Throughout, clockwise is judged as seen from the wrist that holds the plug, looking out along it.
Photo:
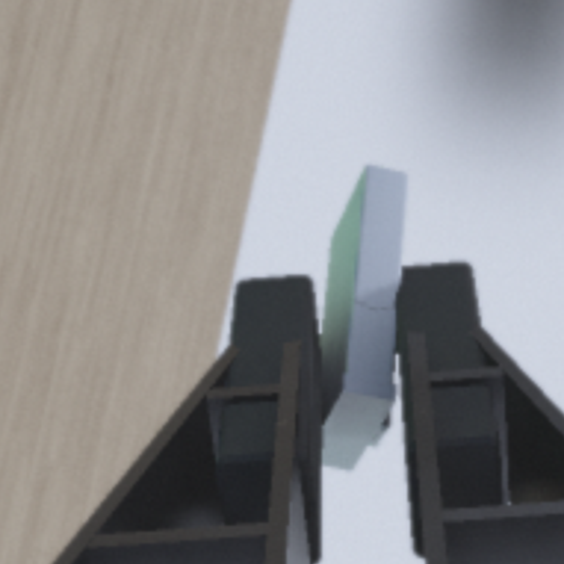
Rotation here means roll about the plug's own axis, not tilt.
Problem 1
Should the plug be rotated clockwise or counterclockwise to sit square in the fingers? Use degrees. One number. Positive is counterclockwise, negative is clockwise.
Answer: +19.0
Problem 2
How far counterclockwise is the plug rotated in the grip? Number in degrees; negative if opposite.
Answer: -19.0
